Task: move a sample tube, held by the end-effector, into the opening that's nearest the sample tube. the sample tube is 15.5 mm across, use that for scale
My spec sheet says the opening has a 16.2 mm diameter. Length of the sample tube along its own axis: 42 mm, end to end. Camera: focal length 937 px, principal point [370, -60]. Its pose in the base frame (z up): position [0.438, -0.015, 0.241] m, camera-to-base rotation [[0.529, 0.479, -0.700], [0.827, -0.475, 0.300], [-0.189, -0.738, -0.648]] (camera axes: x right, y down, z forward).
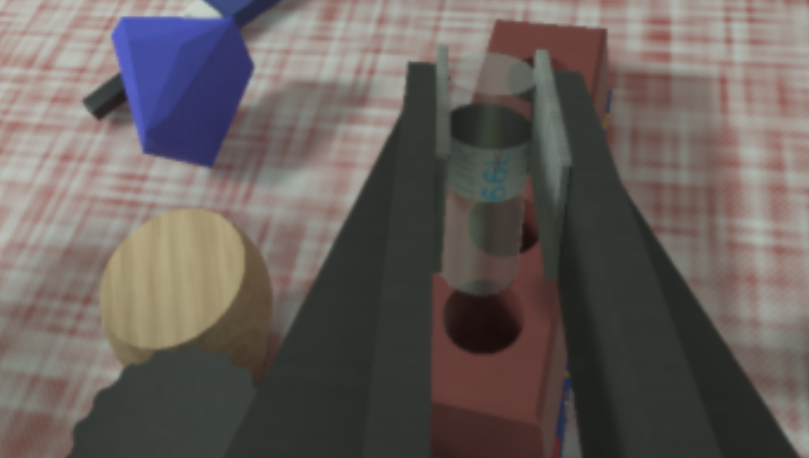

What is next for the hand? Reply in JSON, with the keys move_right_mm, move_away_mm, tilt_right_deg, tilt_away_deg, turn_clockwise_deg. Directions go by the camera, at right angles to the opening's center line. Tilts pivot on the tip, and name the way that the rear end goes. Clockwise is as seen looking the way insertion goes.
{"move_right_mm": -0.1, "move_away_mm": -1.6, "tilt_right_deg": -11, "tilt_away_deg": -15, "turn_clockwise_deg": 0}
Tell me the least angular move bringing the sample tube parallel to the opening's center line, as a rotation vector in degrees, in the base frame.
[17, 8, 0]
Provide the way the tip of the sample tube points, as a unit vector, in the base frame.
[0.19, -0.36, -0.91]
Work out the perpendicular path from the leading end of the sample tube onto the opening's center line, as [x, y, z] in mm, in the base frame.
[1.4, -0.9, 0.1]
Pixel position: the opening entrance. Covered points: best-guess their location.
[483, 316]
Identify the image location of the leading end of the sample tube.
[476, 269]
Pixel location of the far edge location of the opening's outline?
[477, 279]
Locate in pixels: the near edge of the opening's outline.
[489, 354]
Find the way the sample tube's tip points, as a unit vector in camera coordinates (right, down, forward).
[-0.03, 0.94, 0.35]
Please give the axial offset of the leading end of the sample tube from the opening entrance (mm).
13 mm
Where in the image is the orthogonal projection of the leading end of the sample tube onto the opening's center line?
[477, 277]
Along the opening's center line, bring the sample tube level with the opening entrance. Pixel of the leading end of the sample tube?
[482, 308]
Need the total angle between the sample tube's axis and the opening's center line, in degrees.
19.0°
